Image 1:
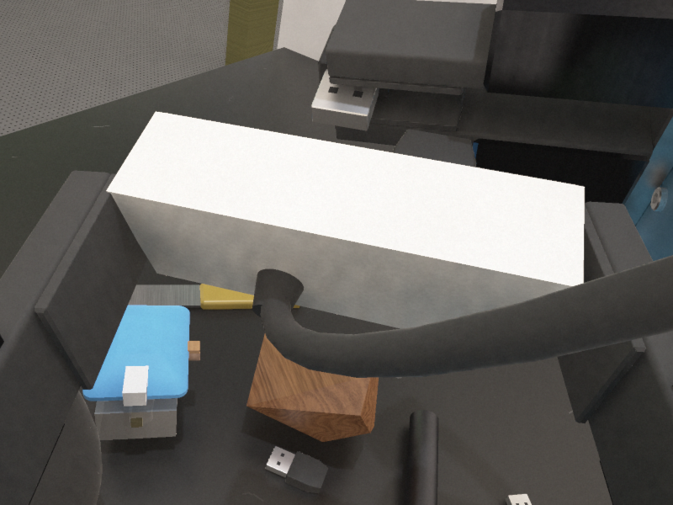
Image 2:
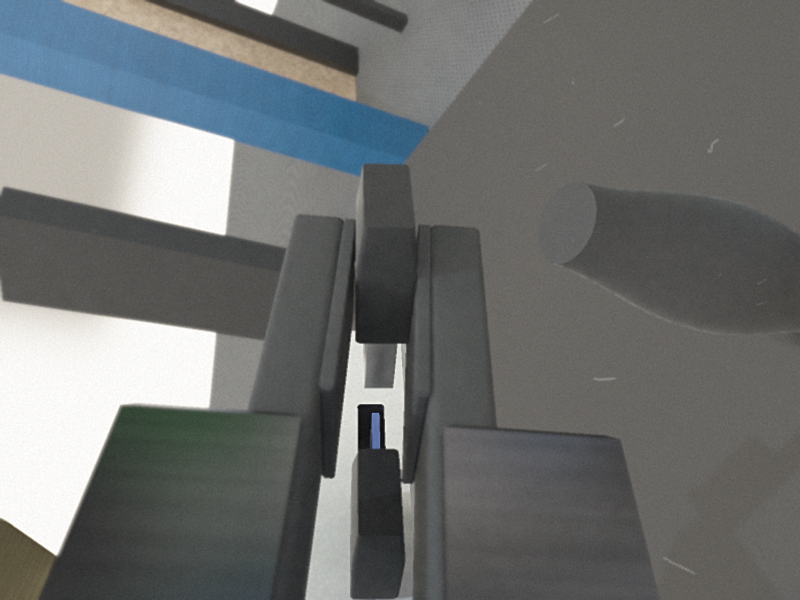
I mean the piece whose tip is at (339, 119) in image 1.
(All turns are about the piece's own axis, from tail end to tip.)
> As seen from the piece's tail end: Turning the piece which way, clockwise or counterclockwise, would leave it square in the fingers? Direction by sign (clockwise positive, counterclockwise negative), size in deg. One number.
5
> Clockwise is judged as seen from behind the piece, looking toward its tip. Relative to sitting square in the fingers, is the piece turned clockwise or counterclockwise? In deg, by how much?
5 deg counterclockwise
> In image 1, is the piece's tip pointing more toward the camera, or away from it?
toward
